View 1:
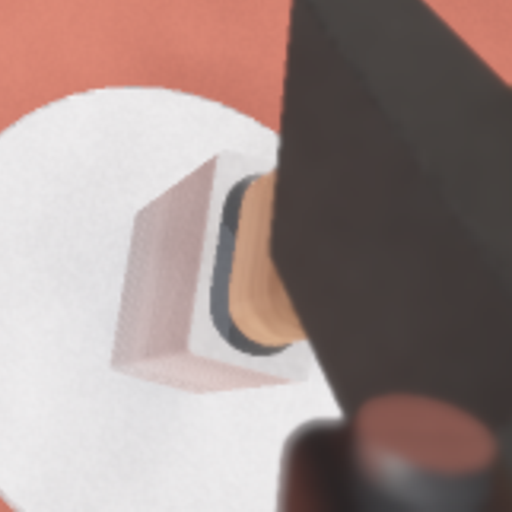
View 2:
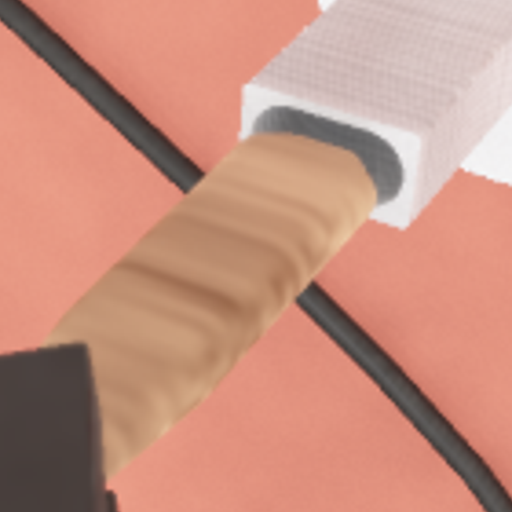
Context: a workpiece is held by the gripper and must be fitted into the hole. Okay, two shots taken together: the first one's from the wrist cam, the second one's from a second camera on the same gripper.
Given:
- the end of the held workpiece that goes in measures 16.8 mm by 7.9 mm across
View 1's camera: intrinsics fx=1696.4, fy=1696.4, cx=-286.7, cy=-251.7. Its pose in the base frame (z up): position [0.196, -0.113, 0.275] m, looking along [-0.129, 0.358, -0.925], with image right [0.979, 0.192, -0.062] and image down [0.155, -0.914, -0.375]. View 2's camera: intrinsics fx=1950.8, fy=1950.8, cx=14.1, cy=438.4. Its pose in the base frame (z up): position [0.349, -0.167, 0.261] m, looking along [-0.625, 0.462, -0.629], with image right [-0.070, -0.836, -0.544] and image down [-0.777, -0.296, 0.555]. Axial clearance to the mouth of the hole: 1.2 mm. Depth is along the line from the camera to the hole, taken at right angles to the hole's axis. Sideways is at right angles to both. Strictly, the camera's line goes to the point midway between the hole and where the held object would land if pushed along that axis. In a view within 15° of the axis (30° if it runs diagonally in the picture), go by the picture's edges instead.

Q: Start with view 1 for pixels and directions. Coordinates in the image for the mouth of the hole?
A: [262, 263]
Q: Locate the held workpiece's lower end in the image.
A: [265, 261]
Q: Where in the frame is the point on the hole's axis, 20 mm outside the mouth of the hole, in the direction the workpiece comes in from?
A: [314, 242]
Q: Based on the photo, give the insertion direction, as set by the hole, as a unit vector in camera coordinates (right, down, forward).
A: [0.06, 0.37, 0.92]
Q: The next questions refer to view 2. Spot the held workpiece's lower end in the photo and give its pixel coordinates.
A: [321, 161]
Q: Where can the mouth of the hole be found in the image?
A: [325, 156]
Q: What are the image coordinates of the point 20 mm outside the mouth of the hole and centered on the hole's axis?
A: [239, 246]
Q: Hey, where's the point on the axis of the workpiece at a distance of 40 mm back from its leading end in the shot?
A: [135, 354]
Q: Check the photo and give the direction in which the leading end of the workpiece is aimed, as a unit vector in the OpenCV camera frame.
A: [0.54, -0.55, 0.63]
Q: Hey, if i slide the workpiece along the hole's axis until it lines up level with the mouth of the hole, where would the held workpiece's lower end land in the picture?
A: [325, 156]
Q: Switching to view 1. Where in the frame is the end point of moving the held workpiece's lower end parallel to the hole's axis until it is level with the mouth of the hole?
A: [262, 263]
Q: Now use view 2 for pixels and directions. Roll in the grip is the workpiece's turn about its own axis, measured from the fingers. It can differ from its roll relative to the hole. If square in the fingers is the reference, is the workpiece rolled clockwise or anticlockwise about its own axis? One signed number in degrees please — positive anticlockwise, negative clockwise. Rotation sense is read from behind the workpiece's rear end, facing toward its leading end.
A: -12
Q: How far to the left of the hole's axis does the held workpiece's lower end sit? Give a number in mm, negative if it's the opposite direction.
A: 0
